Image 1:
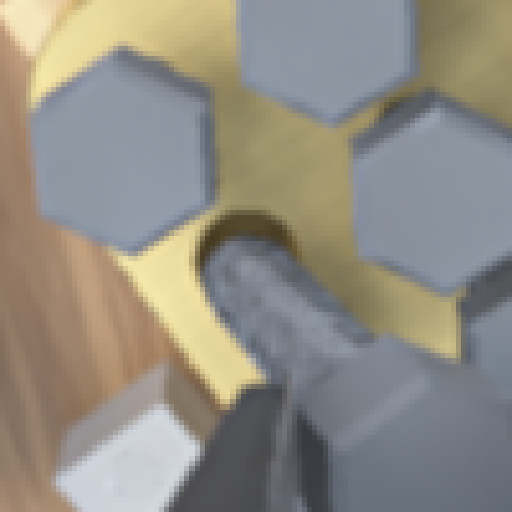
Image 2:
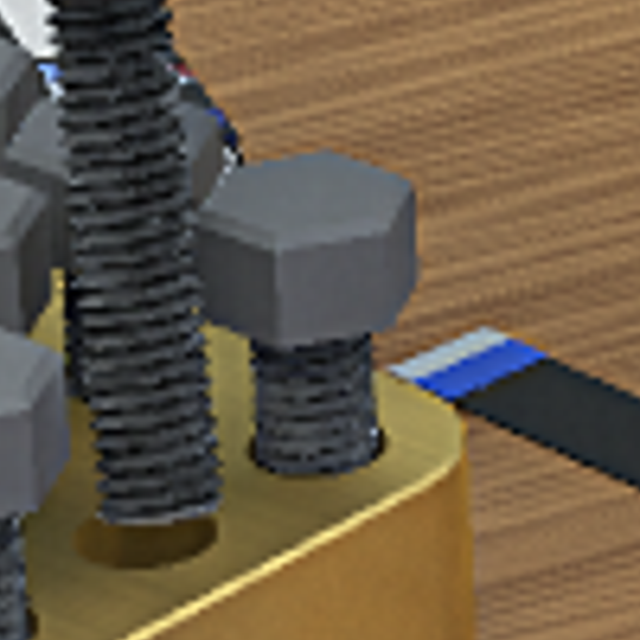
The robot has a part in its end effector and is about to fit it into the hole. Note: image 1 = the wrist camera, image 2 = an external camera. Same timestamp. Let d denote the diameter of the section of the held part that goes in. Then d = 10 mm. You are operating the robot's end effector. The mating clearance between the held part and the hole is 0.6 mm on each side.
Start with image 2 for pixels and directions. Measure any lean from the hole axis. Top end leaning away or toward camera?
away
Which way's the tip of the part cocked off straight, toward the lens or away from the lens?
Toward
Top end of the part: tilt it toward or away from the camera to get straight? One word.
toward
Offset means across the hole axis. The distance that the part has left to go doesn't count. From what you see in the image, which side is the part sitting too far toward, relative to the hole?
The right
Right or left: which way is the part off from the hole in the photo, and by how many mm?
Right, 1.5 mm
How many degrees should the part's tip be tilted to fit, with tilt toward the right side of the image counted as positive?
-2.4°
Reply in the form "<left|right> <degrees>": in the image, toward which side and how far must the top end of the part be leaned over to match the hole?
right 2.4
